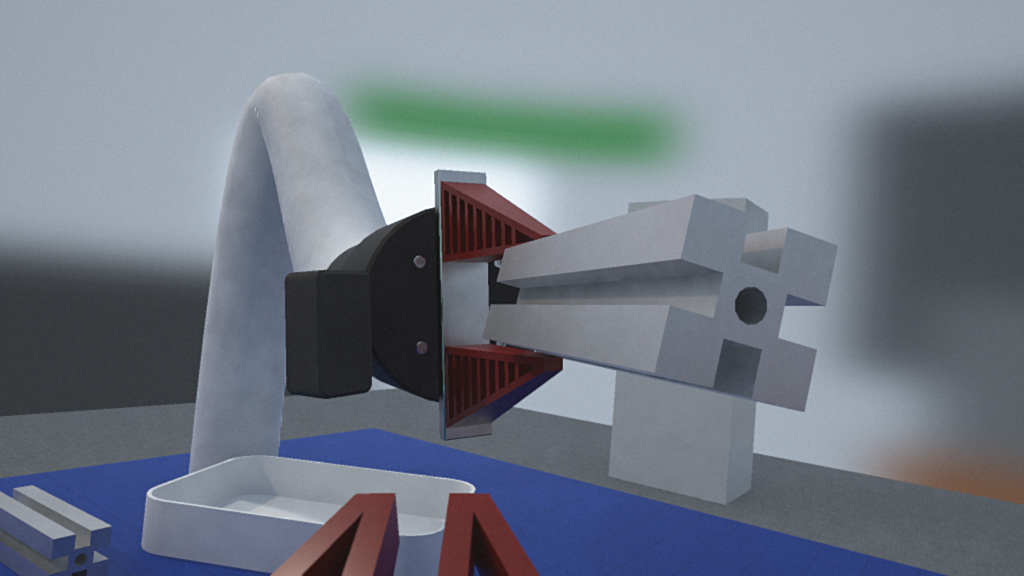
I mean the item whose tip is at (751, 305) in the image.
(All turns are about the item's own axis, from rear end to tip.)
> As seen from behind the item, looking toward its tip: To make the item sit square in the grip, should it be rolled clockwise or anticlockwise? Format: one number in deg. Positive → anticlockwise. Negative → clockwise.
-16

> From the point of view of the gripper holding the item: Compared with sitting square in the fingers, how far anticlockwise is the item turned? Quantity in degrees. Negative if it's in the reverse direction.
16
